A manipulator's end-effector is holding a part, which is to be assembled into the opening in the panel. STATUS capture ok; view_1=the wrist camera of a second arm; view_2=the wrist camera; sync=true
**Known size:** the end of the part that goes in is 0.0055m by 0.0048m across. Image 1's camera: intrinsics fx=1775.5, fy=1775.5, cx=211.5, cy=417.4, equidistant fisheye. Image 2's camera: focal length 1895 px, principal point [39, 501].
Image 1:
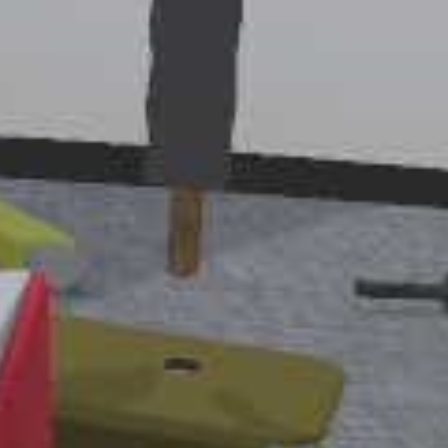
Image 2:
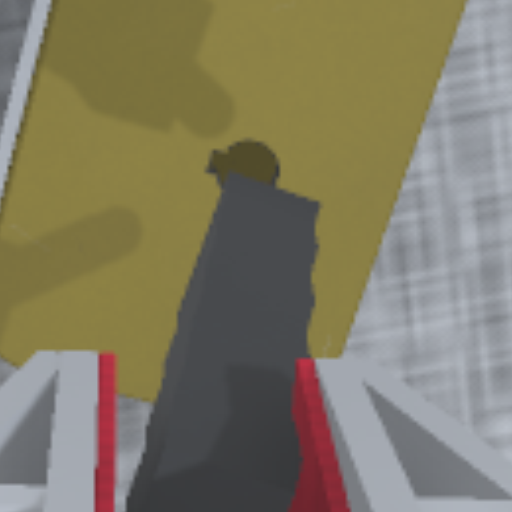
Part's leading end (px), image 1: [182, 271]
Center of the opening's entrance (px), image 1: [182, 365]
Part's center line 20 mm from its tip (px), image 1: [189, 148]
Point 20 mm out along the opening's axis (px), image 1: [194, 242]
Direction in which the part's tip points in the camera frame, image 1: [-0.05, 0.87, 0.48]
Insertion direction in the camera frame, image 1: [-0.10, 0.92, 0.38]
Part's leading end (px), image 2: [257, 208]
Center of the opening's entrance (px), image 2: [247, 171]
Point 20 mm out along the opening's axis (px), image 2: [261, 242]
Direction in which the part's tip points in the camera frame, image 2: [0.15, -0.39, 0.91]
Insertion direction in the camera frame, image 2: [0.04, -0.45, 0.89]
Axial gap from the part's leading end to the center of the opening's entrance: 15.2 mm
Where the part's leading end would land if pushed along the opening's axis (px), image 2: [247, 157]
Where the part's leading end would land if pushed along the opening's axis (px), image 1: [173, 364]

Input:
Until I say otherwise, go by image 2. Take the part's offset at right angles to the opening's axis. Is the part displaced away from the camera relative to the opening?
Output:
No

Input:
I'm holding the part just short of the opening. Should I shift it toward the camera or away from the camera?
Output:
I should shift it away from the camera.

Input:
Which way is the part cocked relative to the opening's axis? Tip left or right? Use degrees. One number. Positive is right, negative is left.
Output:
5

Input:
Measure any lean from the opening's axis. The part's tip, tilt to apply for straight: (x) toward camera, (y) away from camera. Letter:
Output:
x

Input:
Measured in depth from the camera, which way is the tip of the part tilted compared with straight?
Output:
Away from the camera
